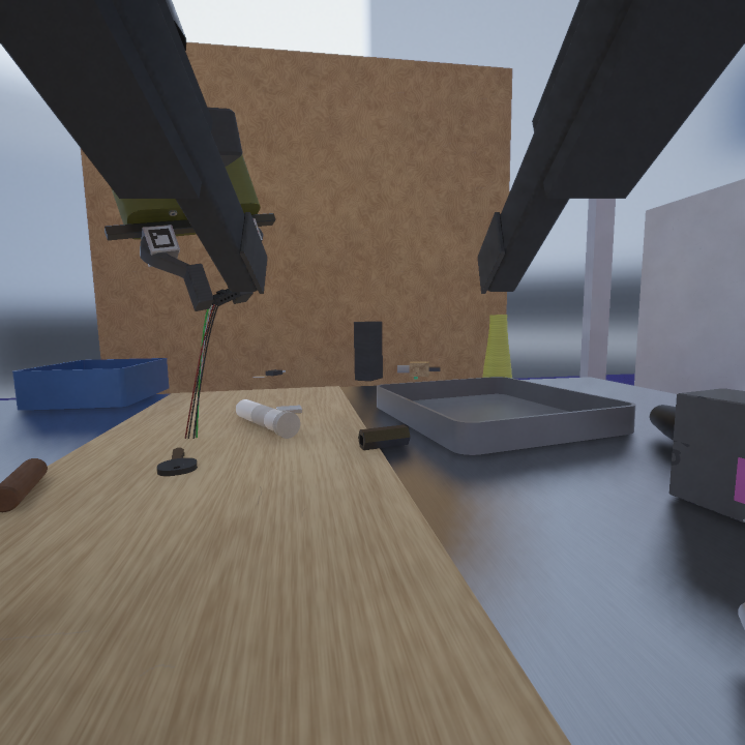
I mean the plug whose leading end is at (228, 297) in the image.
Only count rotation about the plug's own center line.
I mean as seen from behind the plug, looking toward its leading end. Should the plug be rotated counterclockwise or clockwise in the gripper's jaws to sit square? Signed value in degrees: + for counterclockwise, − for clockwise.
15
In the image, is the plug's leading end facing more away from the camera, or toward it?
toward
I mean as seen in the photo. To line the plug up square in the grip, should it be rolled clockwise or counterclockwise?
clockwise
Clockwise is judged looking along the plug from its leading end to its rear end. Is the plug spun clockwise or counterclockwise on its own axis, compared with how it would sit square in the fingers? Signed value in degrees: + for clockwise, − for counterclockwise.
-15
